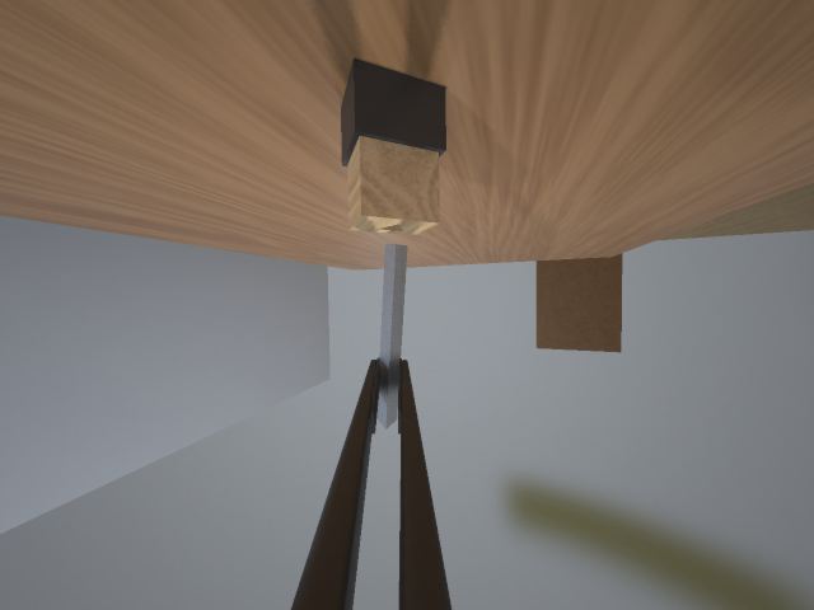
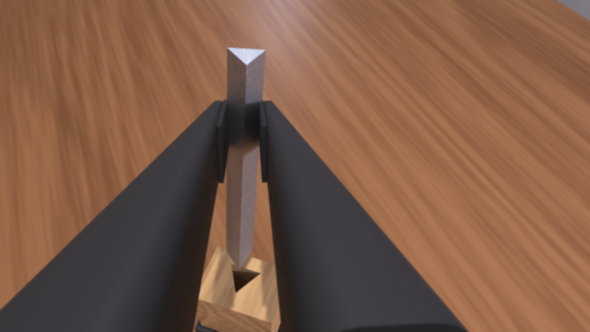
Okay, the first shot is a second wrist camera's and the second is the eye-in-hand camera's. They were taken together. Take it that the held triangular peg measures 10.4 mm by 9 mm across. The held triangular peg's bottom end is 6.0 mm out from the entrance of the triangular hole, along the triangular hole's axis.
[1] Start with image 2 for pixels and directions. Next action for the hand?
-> Tilt the held triangular peg's tail end 5 degrees left and 7 degrees closer to the camera, pivoting on its tip. Twist it 22 degrees clockwise, as seen from its tail end. Move the held triangular peg 0.6 mm right and 5.5 mm closer to the camera. Then push it straight in.
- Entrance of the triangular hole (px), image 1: x=393, y=228
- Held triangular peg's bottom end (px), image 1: x=396, y=244
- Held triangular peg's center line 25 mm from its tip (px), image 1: x=393, y=299
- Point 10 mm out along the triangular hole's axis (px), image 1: x=393, y=251
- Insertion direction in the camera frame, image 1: [-0.01, -1.00, -0.03]
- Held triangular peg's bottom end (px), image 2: x=239, y=256
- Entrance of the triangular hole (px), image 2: x=242, y=276
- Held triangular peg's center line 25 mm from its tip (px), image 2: x=240, y=213
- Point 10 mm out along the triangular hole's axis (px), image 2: x=241, y=264
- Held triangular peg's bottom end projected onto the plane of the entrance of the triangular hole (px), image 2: x=239, y=264
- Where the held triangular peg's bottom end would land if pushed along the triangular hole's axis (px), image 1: x=396, y=231
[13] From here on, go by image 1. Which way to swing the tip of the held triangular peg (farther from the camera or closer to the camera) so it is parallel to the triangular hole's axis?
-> Farther
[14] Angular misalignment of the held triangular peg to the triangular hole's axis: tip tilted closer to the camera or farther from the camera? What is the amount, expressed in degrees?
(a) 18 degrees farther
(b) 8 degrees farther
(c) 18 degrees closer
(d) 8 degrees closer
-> d
